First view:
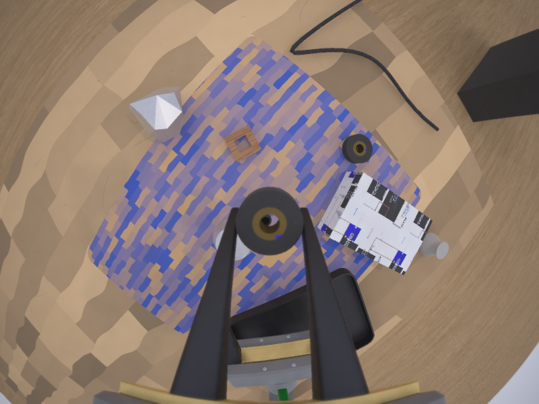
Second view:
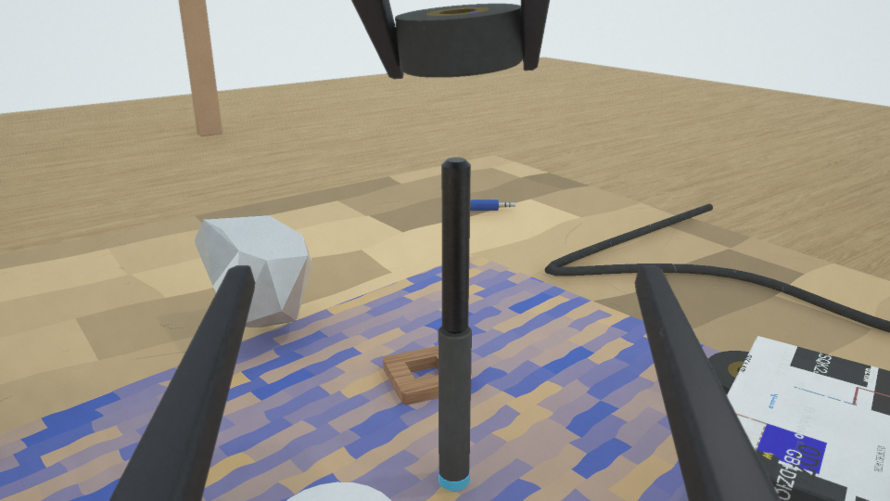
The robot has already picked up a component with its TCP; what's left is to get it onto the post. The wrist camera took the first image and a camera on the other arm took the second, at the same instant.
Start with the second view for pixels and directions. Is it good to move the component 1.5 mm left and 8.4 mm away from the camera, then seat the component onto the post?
No. That move goes the wrong way. Swing the component's rear end 4.7° right and 2.3° away from the camera, pivoting on its leading end. Move the component 1.5 mm left and 8.4 mm towards the camera. Then push it straight on.

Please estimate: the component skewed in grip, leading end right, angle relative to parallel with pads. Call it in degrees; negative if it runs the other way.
0.0
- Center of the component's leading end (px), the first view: [269, 217]
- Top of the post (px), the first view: [265, 220]
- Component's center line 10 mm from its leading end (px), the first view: [269, 221]
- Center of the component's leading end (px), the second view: [461, 65]
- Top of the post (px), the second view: [456, 159]
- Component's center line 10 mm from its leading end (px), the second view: [459, 31]
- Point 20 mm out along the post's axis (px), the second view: [456, 95]
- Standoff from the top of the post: 27.8 mm
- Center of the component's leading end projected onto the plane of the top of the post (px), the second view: [460, 152]
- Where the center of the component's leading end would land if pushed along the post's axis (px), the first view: [266, 209]
